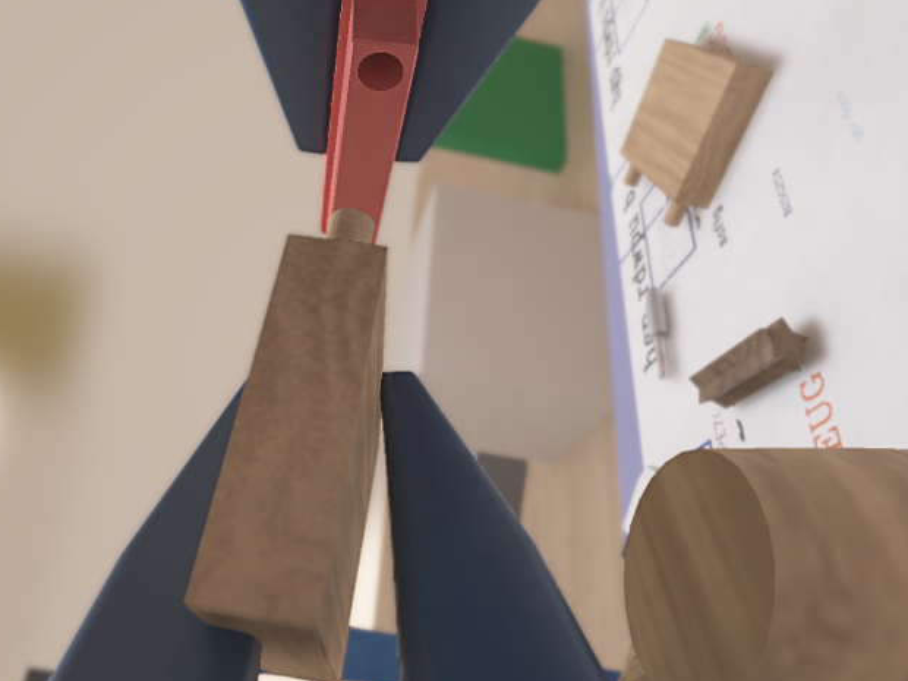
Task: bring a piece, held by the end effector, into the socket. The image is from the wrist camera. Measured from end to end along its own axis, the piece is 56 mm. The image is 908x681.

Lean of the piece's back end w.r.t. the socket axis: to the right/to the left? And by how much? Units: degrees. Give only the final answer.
Left, 8°
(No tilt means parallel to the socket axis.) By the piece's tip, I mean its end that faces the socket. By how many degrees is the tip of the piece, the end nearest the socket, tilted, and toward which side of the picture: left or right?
8° to the right
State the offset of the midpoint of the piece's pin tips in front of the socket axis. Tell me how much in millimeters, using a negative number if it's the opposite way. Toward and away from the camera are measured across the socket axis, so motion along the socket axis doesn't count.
-6.7
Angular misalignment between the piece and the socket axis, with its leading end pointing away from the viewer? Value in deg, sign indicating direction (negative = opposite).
1
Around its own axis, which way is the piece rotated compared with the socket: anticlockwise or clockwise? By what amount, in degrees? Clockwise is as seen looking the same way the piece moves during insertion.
Anticlockwise, 7°
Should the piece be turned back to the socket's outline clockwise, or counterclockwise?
clockwise
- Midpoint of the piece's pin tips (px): (355, 312)
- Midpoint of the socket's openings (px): (362, 182)
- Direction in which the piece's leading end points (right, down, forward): [0.17, -0.86, 0.48]
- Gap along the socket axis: 23.5 mm
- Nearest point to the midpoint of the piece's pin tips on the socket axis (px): (359, 291)
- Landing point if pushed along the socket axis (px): (358, 206)
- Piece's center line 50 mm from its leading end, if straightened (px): (346, 616)
